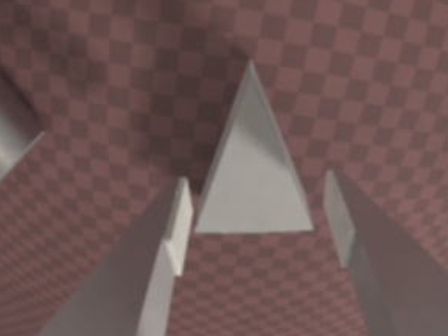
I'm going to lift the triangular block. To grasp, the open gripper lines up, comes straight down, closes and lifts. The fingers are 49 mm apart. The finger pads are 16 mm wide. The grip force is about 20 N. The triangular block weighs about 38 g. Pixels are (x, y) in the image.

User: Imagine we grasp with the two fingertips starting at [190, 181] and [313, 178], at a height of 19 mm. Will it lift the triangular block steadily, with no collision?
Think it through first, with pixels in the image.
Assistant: Way in: clear.
The fingers overlap it by 6 mm from their tips.
Width at the pads: 38 mm
Once gripped, the pads press on it about 20° from head-on.
Weight: about 38 g
Center of mass: [252, 172], 1 mm horizontally from the middle of where it's gripped
The pads can hold that.
Answer: Yes.
